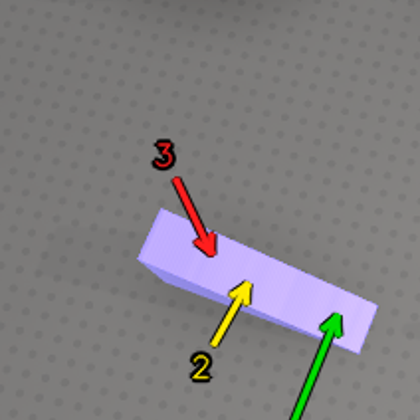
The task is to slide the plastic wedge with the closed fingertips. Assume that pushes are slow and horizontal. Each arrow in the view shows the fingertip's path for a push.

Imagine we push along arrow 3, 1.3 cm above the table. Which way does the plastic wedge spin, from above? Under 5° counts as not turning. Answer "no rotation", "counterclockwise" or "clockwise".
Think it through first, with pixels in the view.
The push goes from (176, 180) to (211, 252).
In the view, it goes mostly down.
The center of mass is at (237, 276).
The push's line passes left of the center of mass.
Pushing down, left of the center of mass, turns it counterclockwise.
Answer: counterclockwise
